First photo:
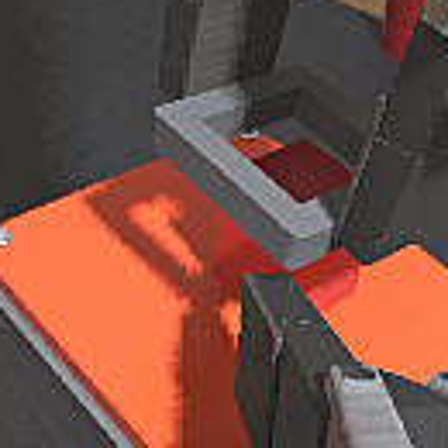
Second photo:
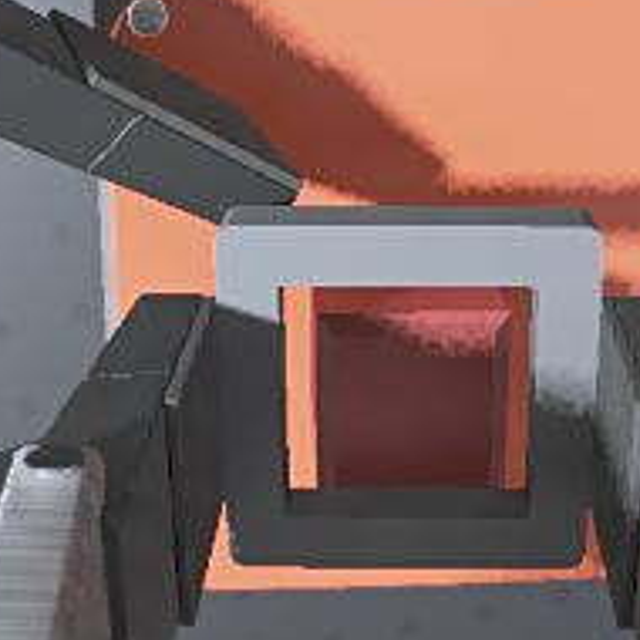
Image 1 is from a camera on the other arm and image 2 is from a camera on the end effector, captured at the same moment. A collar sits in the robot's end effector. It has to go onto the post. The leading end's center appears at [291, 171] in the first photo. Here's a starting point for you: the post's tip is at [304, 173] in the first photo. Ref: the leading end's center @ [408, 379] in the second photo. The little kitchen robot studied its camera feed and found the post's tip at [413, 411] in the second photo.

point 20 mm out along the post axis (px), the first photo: [319, 83]
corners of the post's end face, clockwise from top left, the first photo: [239, 165], [304, 137], [368, 182], [303, 214]
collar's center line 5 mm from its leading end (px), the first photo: [298, 150]
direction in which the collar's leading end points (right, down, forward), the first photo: [-0.07, 0.68, 0.73]
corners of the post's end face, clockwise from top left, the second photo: [333, 336], [494, 333], [490, 482], [334, 486]
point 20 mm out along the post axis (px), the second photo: [432, 481]
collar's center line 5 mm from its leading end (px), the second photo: [407, 397]
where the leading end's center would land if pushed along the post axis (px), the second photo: [405, 370]
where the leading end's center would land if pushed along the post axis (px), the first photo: [289, 184]
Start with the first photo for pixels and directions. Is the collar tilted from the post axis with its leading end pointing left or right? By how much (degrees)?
6° left
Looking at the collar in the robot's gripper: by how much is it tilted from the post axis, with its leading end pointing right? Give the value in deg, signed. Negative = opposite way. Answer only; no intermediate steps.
-6
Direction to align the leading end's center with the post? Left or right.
right
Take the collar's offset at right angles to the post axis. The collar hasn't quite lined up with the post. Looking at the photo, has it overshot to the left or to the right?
It has overshot to the left.
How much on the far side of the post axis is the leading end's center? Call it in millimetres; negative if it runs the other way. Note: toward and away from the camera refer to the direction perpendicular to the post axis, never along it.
-4.3
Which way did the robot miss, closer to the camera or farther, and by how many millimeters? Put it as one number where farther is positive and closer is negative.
-4.3 mm
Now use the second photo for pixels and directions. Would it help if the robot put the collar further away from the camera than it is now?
Yes
